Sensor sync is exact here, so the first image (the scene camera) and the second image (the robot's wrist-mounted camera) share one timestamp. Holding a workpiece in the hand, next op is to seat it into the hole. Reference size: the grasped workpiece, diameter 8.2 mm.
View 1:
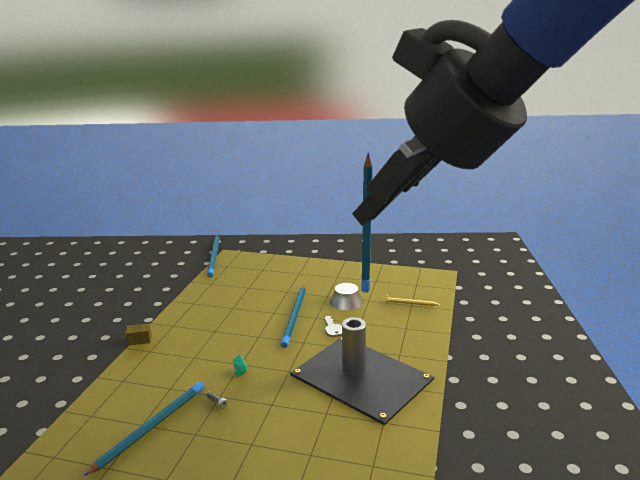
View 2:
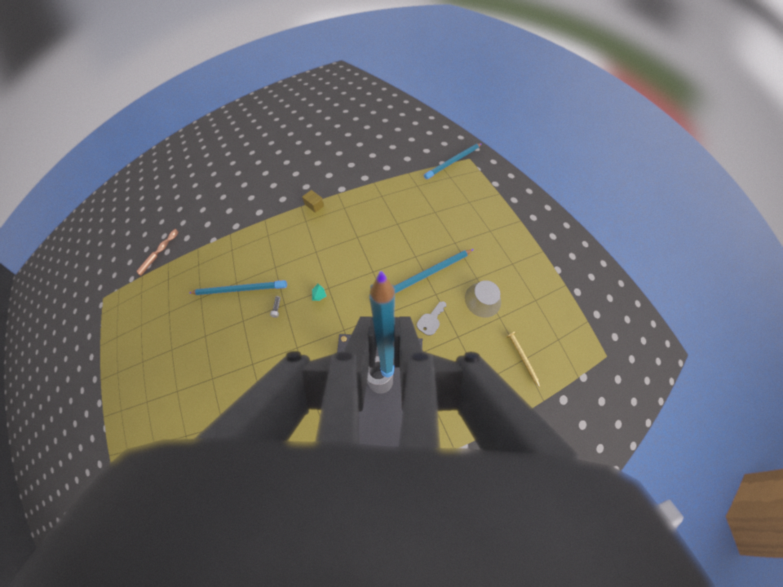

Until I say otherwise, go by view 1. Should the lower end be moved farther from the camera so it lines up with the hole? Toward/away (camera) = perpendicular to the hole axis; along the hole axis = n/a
no

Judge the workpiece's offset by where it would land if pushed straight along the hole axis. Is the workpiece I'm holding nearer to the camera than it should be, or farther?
It's farther than it should be.

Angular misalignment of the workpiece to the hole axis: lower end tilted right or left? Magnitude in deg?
left, 1°

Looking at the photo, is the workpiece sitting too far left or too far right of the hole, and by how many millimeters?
Too far right, 10.9 mm

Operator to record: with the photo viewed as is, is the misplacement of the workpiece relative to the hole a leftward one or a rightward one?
Rightward

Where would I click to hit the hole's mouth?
x=353, y=323

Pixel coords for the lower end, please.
x=365, y=290

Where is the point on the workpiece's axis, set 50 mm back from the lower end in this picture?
x=366, y=241

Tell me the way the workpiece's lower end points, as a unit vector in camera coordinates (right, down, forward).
[0.01, 0.91, 0.41]

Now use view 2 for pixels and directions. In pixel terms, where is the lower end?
x=387, y=371

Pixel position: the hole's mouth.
x=378, y=370

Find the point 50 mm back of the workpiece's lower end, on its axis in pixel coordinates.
x=386, y=352

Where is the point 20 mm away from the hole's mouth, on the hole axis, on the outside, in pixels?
x=376, y=364

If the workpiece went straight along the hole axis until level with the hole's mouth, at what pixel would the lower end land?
x=388, y=380

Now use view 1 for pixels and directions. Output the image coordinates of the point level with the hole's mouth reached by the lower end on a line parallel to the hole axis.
x=365, y=322

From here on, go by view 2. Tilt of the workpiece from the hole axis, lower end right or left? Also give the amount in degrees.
0°

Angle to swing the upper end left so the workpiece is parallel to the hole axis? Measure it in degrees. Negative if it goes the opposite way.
0
